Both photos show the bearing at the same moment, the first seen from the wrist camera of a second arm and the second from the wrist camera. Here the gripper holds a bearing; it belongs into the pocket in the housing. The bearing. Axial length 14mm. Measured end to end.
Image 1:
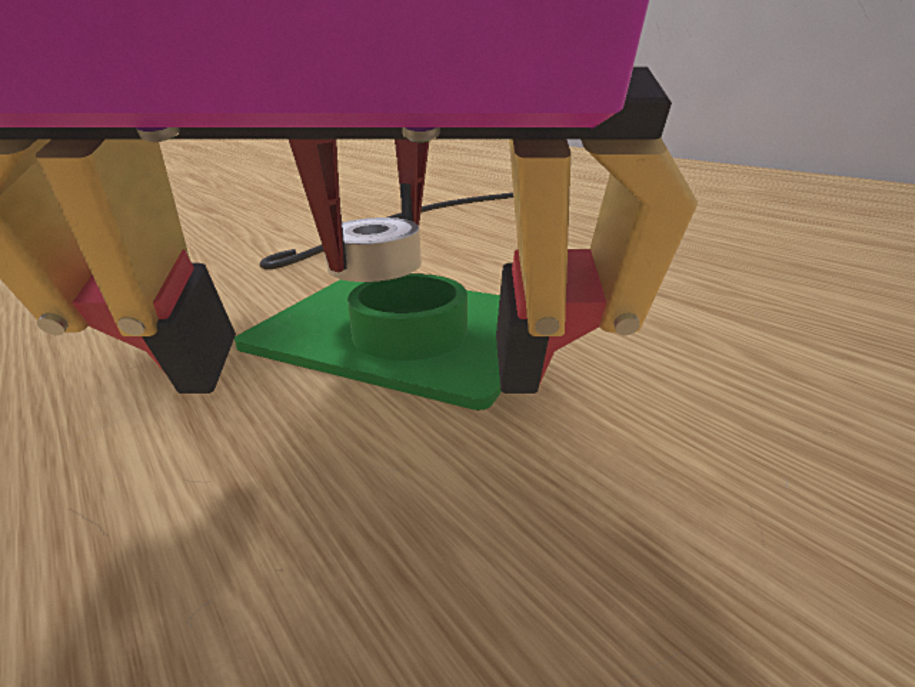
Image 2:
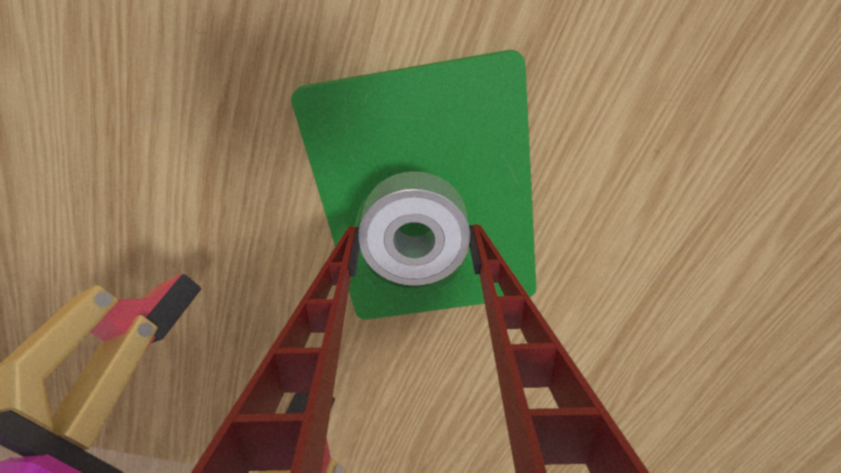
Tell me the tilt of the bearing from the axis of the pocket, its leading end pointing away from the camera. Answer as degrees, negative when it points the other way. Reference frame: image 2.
1
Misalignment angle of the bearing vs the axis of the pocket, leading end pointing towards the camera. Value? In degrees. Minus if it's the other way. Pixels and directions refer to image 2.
-1
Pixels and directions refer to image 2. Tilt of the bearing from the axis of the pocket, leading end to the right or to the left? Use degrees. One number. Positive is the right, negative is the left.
1
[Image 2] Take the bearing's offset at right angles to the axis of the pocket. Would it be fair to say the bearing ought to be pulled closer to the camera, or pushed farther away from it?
pushed
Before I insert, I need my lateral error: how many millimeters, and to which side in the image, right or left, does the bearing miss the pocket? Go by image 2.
1.4 mm, right
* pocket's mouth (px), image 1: (407, 293)
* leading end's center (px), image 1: (374, 265)
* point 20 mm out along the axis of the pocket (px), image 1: (404, 240)
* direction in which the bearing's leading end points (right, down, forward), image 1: [0.04, 0.88, 0.47]
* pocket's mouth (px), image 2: (410, 249)
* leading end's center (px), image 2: (414, 219)
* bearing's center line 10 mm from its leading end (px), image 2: (414, 234)
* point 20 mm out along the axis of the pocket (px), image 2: (410, 281)
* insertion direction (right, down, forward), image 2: [-0.01, -0.52, 0.85]
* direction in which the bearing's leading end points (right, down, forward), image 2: [0.00, -0.51, 0.86]
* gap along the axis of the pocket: 7.4 mm
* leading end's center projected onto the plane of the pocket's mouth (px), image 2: (414, 209)
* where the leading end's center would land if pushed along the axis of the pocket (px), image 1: (376, 283)
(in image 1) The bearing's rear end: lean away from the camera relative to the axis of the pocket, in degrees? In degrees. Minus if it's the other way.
0
